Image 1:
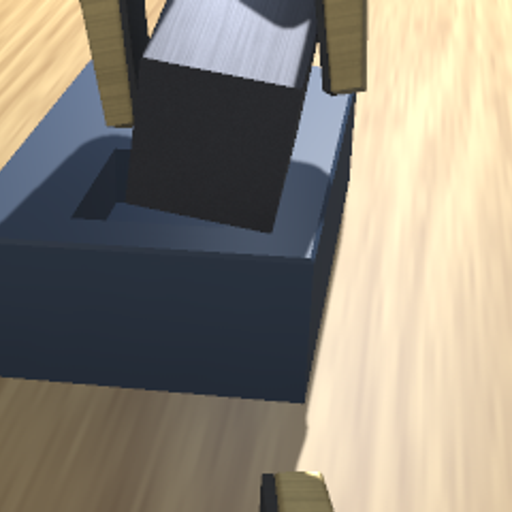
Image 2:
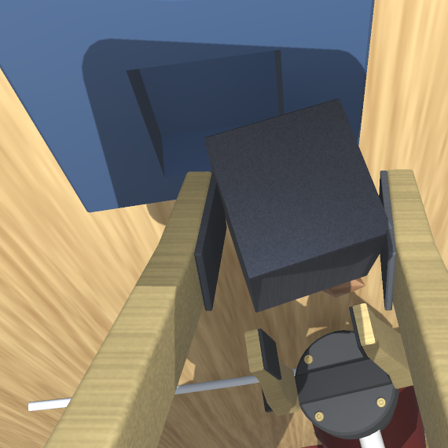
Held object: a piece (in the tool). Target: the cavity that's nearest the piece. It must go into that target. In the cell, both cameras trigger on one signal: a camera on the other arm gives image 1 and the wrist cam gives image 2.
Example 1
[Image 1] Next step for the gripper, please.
Swing the piece's back end 7 degrees left and 13 degrees to the far side, pivoting on its leading end. Shift the piece 0.0106 m left and 0.0082 m to the far side. Then guide it straight in.

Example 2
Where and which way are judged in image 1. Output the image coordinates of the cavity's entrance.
(165, 185)

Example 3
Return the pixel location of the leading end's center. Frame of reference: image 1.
(215, 166)

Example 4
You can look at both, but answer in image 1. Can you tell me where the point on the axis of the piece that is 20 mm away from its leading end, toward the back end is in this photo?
(230, 77)

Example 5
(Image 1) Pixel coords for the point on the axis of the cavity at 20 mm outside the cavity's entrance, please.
(164, 92)

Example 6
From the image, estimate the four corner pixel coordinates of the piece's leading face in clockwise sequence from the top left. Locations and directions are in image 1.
(164, 103), (297, 131), (271, 235), (124, 204)

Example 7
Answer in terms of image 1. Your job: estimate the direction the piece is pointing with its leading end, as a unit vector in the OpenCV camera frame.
[-0.08, 0.65, 0.76]

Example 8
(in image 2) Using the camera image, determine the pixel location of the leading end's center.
(272, 153)

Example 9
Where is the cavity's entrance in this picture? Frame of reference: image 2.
(216, 120)

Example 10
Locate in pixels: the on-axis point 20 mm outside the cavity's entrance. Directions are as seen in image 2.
(225, 193)

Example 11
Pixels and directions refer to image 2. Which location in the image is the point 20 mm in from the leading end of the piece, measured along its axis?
(300, 230)

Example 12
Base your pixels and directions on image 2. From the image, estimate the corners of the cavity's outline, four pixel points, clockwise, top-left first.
(125, 70), (280, 49), (286, 159), (164, 177)

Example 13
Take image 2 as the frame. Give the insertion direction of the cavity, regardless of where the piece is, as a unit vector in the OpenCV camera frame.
[-0.17, -0.85, 0.50]

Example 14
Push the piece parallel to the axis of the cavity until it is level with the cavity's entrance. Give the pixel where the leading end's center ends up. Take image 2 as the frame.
(268, 128)

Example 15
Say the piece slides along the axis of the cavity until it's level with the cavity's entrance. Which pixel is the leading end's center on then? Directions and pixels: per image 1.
(214, 199)

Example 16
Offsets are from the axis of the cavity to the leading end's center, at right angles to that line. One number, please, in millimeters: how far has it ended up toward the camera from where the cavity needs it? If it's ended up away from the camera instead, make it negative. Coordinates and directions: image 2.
-6.3 mm

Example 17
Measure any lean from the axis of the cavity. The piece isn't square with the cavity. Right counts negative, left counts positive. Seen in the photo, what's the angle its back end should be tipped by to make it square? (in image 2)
9°

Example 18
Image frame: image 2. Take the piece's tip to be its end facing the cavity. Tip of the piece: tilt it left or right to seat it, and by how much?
Right by 9°
